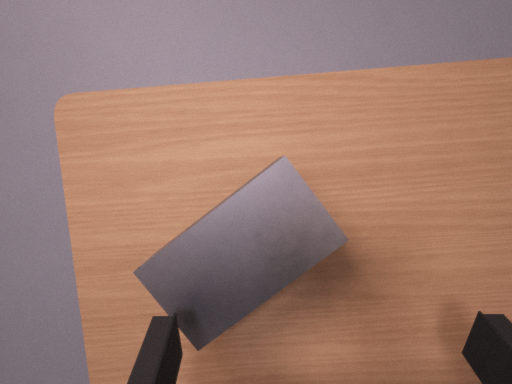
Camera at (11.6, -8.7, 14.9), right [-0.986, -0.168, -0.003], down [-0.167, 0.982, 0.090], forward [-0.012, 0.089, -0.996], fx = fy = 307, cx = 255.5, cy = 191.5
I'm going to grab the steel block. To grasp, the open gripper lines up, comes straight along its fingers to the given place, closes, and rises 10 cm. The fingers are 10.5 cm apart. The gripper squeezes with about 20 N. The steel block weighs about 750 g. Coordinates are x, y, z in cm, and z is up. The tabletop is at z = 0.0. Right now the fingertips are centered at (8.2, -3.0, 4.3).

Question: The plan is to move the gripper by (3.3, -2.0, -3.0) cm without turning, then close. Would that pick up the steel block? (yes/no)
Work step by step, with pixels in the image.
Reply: Open fingertips: (130, 245) and (362, 243)
Their height above the table: 1.2 cm
Way in: clear.
The fingers overlap it by 2.3 cm from their tips.
Width at the pads: 8.5 cm
Once gripped, the pads press on it head-on.
Weight: about 750 g
Center of mass: (242, 245)
The pads can hold that.
Answer: yes
